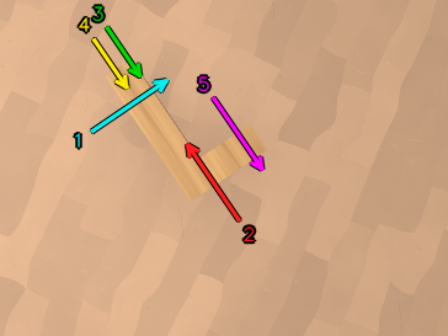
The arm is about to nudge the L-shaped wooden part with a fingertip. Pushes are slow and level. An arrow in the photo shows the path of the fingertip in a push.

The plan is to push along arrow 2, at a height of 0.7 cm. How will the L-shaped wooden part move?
It slides along with almost no turn.
